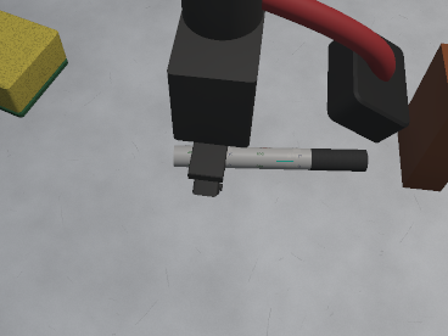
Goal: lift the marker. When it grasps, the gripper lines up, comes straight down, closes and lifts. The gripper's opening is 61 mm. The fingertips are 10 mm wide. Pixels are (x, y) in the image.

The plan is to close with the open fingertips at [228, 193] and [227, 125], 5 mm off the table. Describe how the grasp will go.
It's held firmly, and lifts cleanly.
